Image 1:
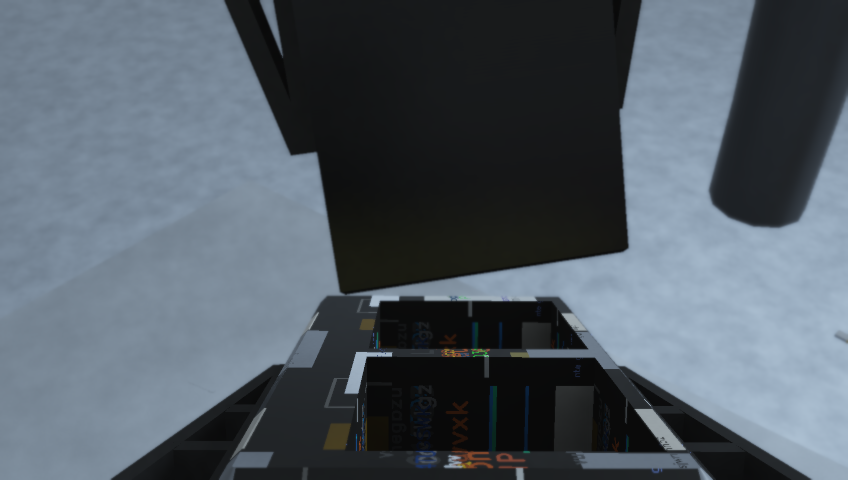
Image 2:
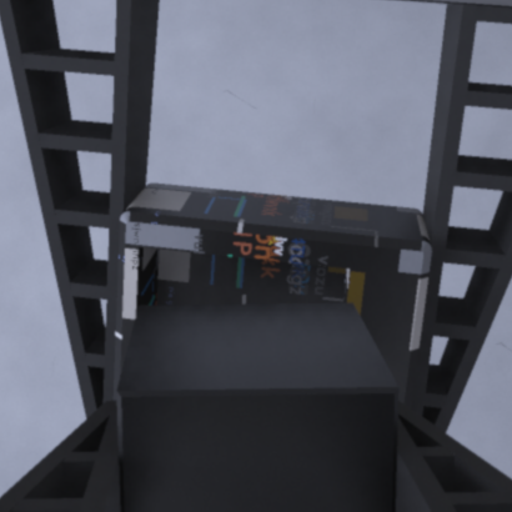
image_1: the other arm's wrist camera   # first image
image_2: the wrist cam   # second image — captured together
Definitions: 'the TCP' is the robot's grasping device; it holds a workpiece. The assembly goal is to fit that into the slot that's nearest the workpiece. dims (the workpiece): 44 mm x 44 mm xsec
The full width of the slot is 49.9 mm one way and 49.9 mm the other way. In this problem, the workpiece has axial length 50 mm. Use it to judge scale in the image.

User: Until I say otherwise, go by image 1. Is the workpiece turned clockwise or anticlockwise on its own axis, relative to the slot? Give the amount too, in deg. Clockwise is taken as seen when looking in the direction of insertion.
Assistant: 5° anticlockwise

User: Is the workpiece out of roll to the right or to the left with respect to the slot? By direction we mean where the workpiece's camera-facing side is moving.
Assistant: Right

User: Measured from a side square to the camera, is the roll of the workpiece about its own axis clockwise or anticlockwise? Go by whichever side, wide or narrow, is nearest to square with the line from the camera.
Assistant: Anticlockwise

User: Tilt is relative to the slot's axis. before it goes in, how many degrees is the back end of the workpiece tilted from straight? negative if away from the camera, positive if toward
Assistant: +7°

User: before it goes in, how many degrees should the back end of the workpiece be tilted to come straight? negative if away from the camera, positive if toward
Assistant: -7°

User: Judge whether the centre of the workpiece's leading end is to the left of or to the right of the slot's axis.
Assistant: Left

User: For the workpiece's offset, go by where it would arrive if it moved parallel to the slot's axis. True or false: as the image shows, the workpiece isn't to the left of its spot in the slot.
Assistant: False

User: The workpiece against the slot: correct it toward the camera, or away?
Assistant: away

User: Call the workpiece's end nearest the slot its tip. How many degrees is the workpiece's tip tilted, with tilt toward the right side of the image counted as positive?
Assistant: 7°

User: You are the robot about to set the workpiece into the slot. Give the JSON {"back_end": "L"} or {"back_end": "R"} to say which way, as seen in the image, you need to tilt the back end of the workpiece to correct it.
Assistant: {"back_end": "R"}

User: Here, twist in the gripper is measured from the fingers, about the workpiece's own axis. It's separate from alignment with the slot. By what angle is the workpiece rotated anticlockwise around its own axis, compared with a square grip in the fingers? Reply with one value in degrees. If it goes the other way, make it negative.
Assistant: 0
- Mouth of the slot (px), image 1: (491, 396)
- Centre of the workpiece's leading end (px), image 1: (465, 240)
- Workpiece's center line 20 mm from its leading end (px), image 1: (451, 127)
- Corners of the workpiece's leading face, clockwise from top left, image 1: (346, 231), (552, 200), (622, 252), (345, 294)
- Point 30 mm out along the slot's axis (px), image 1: (494, 236)
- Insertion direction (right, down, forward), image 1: [-0.01, 0.99, 0.14]
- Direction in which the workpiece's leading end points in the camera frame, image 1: [0.13, 0.96, 0.24]
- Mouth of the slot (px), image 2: (235, 355)
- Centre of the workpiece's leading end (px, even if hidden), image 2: (246, 404)
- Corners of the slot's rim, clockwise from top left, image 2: (138, 246), (350, 269), (329, 460), (130, 435)
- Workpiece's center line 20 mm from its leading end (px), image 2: (250, 444)
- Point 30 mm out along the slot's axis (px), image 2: (219, 414)
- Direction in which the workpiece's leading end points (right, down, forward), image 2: [-0.01, -0.18, 0.98]
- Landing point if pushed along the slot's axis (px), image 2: (259, 347)
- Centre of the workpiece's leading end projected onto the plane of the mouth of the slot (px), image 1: (463, 401)
